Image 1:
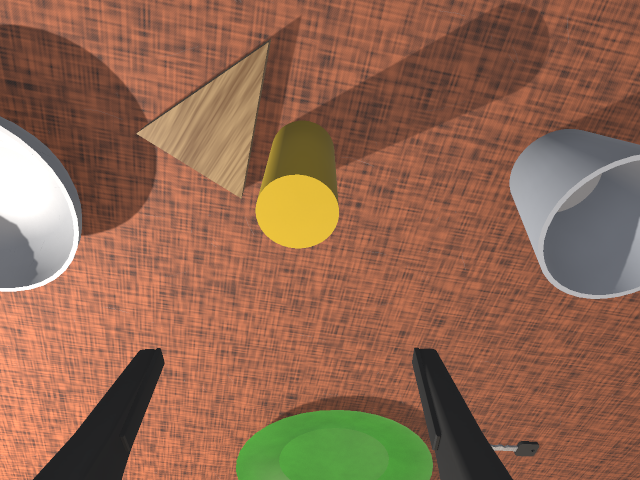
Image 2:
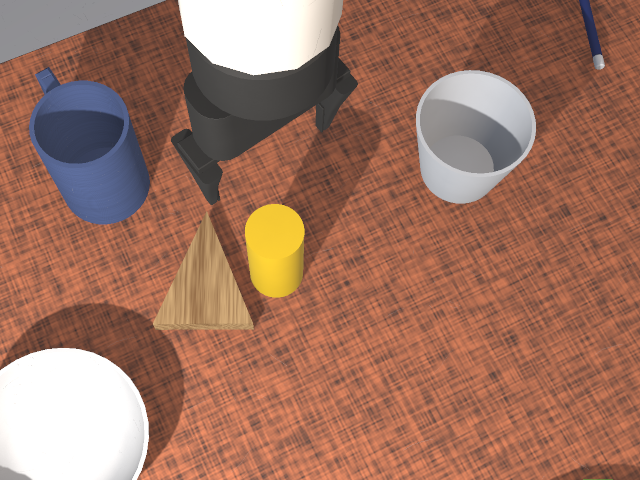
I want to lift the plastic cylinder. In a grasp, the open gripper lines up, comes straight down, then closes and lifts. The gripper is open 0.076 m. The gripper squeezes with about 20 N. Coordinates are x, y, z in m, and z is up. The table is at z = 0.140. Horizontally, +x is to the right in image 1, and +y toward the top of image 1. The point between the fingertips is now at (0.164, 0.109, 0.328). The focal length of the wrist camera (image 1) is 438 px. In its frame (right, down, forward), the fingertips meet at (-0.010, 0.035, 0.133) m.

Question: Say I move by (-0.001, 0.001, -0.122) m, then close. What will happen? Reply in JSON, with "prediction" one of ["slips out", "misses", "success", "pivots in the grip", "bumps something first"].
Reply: {"prediction": "success"}
